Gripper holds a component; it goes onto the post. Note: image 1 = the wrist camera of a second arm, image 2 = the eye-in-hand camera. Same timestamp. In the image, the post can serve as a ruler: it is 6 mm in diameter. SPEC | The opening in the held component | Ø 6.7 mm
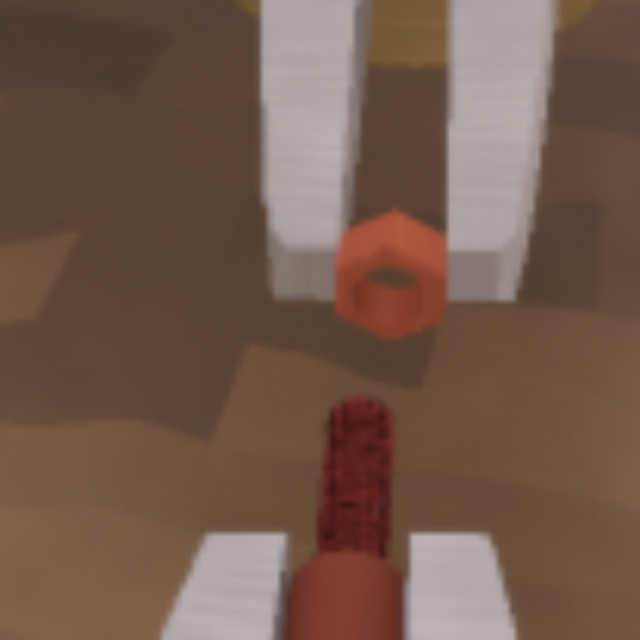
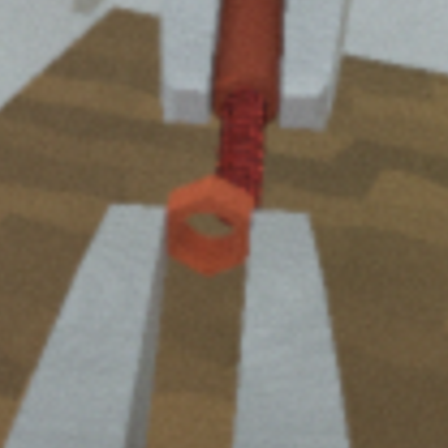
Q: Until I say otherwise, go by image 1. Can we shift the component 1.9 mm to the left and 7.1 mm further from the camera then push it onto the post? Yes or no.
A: No. Tilt the component's back end 3° to the left and 8° further from the camera, pivoting on its leading end. Then make that move, and guide it straight on.
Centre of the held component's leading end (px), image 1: (389, 296)
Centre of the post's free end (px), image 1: (360, 422)
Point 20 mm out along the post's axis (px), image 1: (369, 296)
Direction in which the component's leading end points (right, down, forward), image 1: [-0.06, 0.51, -0.86]
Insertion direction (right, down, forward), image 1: [0.00, 0.39, -0.92]
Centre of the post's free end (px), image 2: (236, 210)
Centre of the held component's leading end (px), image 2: (213, 213)
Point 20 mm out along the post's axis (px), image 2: (227, 321)
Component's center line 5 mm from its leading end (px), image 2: (207, 236)
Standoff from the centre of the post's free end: 9.2 mm
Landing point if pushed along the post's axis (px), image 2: (218, 165)
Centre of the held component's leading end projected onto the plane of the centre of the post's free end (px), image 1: (386, 355)
